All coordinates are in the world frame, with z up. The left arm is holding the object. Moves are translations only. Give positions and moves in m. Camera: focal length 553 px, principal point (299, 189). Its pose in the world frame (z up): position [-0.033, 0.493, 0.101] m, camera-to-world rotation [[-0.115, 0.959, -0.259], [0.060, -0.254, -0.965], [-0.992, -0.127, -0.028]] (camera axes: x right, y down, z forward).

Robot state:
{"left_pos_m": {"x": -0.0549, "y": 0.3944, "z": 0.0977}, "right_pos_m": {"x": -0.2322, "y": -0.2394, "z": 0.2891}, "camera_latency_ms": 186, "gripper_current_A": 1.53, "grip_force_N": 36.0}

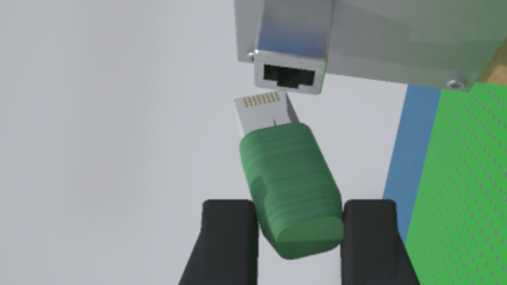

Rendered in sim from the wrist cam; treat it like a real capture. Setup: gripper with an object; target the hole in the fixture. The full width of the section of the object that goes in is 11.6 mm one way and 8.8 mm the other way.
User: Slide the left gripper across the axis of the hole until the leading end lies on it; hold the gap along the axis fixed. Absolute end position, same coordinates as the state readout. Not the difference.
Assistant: {"x": -0.0548, "y": 0.3930, "z": 0.0925}
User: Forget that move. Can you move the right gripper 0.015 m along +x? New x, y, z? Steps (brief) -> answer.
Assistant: Now at {"x": -0.2322, "y": -0.2394, "z": 0.2891}
Move by {"x": 0.0150, "y": 0.0000, "z": 0.0000}
x: -0.2322 + 0.0150 = -0.2172
y: -0.2394 + 0.0000 = -0.2394
z: 0.2891 + 0.0000 = 0.2891
So: {"x": -0.2172, "y": -0.2394, "z": 0.2891}
